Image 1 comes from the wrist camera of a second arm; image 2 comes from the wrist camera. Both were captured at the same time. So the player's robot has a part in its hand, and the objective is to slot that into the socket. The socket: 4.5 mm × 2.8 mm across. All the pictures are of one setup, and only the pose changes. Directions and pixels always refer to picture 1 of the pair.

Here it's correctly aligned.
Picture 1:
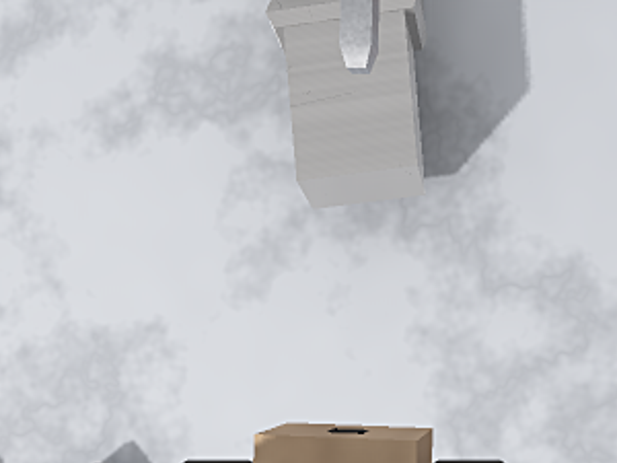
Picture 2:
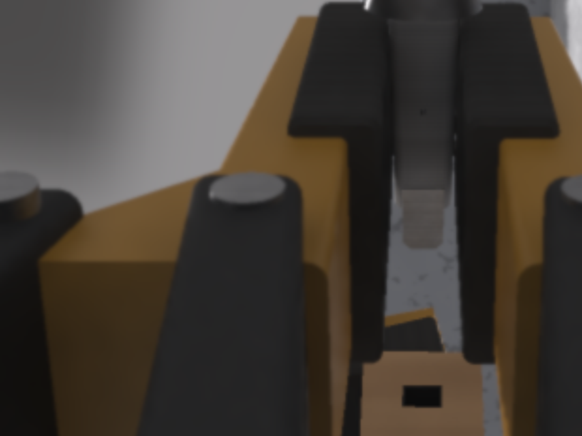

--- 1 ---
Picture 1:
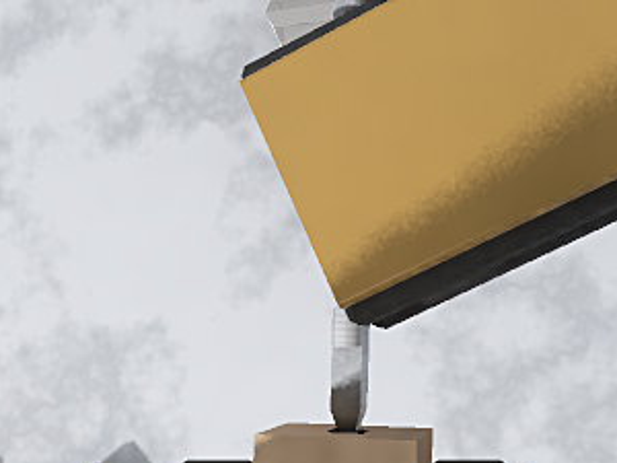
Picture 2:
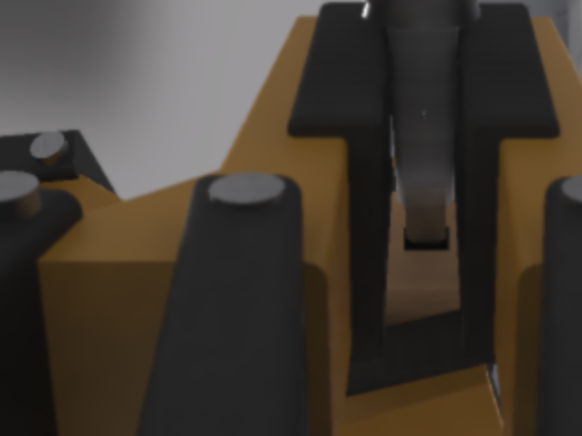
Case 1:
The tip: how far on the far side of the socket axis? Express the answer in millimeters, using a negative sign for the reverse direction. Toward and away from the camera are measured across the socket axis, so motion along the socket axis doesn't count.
0.0
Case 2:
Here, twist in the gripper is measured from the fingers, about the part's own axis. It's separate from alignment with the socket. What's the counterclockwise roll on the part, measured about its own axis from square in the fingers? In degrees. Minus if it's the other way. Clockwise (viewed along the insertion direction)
0
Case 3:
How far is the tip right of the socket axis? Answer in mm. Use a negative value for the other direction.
0.0
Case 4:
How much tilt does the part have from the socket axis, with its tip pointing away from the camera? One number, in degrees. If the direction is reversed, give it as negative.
0
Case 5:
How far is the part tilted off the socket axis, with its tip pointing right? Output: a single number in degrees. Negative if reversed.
0
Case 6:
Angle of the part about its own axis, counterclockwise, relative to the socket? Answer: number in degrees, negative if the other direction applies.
0
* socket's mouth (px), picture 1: (348, 431)

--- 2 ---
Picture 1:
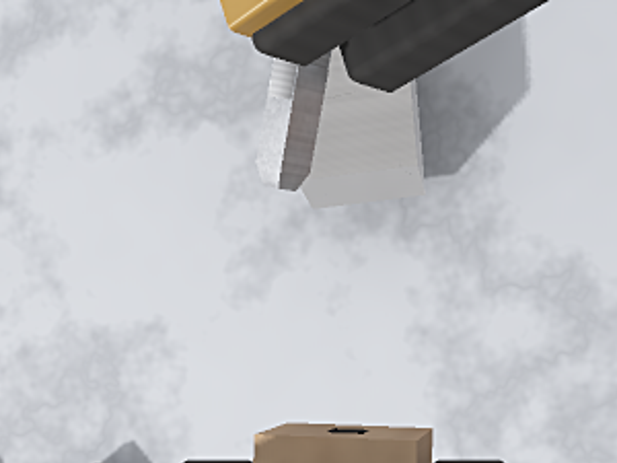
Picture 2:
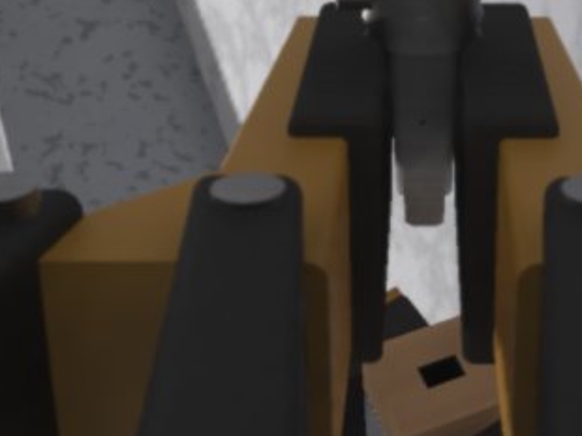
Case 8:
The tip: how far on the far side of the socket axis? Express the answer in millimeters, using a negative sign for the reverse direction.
1.7
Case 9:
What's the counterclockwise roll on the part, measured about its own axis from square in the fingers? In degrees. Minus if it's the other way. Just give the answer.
0
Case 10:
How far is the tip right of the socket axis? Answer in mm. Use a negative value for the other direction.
-6.2
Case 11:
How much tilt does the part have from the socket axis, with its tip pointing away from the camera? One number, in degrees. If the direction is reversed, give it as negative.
7
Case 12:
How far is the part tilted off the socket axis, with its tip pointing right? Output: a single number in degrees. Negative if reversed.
-9
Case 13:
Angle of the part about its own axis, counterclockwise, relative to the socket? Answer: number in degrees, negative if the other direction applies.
-24
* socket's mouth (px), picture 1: (348, 431)

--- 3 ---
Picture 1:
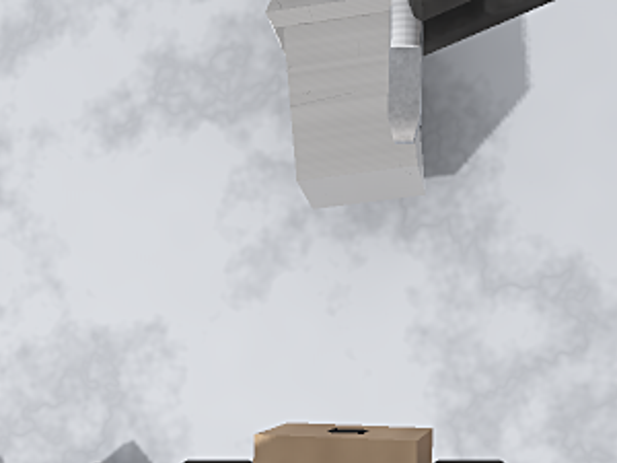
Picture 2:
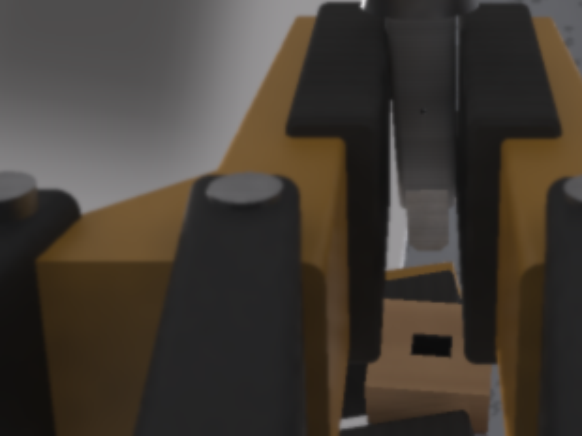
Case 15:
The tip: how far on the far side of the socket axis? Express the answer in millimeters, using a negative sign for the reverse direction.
-0.5
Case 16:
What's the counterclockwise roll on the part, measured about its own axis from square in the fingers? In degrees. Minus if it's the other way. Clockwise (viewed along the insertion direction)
-1
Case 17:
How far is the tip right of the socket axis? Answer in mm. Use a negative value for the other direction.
3.9
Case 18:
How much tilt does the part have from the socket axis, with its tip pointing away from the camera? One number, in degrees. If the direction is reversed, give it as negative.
1
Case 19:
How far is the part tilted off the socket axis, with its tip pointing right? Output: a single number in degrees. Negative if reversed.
1
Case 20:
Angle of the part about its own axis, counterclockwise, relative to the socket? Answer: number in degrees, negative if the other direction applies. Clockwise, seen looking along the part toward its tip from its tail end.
4
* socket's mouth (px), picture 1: (348, 431)

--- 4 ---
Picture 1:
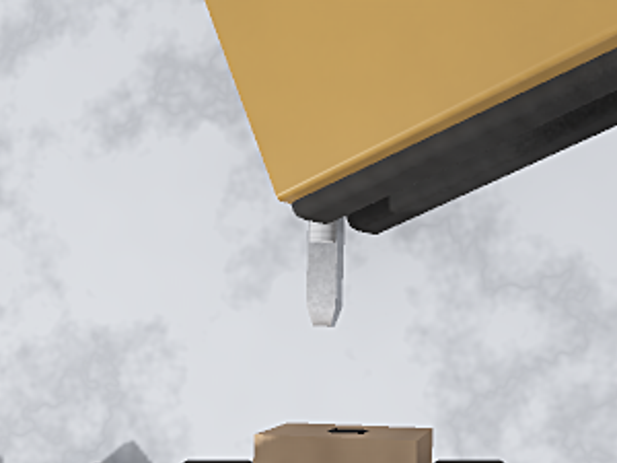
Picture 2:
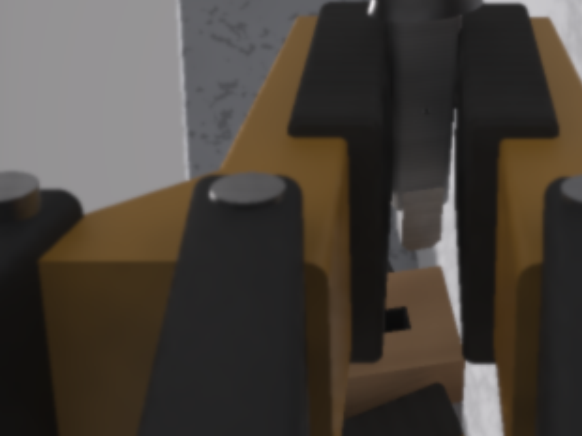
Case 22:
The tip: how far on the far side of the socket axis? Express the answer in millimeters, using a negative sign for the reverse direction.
4.5
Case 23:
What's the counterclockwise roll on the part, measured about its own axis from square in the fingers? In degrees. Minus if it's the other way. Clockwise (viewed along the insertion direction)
12
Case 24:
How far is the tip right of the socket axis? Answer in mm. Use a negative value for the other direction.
-2.3
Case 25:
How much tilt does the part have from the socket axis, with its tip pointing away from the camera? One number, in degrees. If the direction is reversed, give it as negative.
-1
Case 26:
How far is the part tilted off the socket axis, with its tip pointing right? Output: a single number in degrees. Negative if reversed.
0
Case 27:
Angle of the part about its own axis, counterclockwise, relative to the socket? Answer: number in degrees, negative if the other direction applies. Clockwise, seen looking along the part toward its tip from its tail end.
1
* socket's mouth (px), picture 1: (348, 431)

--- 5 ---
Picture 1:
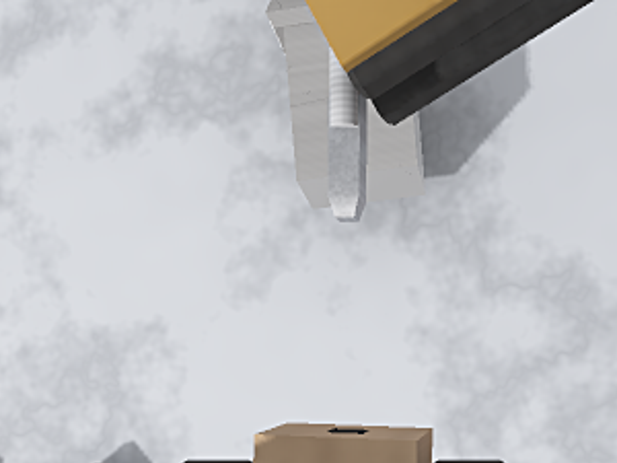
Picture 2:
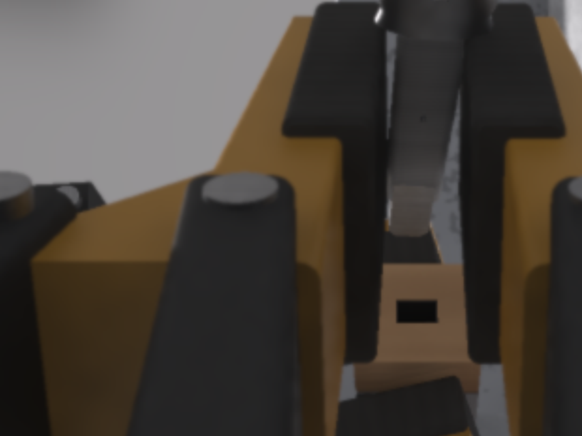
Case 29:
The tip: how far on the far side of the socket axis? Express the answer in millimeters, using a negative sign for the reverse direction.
-1.0
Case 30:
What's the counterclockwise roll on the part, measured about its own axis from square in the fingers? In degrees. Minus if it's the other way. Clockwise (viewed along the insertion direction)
0
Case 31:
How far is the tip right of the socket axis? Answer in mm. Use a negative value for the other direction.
-0.6
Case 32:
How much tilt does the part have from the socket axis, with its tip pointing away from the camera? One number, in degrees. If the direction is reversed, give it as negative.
-5
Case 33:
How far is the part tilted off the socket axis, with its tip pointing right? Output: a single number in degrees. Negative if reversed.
1
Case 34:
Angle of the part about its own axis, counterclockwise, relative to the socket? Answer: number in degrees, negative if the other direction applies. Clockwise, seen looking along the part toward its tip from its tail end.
0
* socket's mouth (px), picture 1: (348, 431)
